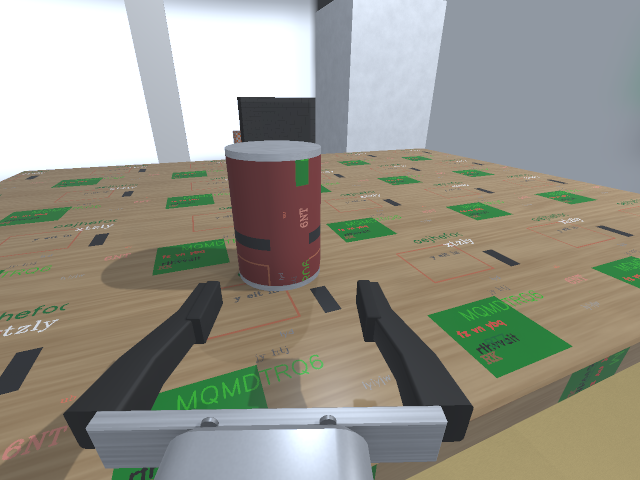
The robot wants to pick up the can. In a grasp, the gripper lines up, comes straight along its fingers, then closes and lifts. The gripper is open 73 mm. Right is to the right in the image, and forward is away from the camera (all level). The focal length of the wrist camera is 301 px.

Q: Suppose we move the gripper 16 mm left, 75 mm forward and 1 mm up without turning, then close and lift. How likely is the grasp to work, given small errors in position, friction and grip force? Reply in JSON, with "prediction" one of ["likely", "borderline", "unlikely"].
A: {"prediction": "unlikely"}

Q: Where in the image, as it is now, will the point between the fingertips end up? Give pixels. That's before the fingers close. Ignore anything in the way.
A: (277, 234)

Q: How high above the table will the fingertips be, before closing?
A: 49 mm

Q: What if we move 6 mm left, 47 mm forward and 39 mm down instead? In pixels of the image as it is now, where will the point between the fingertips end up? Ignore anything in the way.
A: (289, 299)

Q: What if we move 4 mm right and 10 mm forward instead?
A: (298, 281)

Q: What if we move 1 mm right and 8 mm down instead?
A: (291, 303)

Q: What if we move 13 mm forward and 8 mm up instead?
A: (291, 266)

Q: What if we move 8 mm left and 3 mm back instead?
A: (273, 295)

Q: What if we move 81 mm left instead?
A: (140, 291)

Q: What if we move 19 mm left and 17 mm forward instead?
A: (259, 275)
